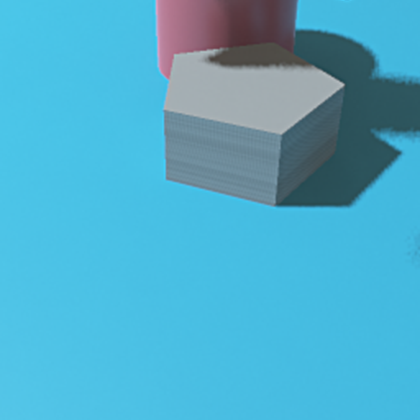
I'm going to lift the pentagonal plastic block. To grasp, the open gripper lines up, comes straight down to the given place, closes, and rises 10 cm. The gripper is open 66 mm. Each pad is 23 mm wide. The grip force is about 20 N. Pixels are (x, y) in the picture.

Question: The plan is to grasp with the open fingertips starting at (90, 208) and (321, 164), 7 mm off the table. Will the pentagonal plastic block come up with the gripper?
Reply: No
